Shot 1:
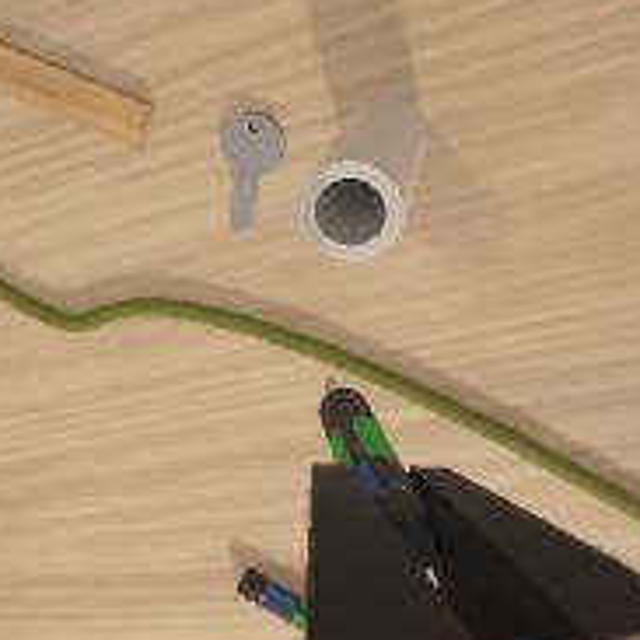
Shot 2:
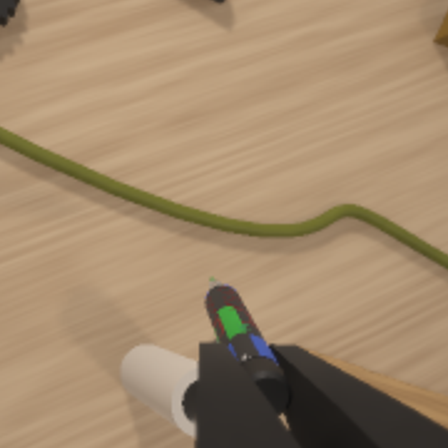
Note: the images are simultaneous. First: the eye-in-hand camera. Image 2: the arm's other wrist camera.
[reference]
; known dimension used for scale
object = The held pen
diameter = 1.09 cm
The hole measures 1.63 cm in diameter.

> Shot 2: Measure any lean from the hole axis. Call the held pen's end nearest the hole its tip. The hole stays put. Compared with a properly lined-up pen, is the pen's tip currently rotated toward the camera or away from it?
The tip is rotated 11° away from the camera.
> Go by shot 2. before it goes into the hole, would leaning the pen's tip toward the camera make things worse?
no
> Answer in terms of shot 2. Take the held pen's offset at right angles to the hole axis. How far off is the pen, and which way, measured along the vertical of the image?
41.2 mm toward the top
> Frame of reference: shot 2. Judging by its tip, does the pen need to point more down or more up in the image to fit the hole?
down
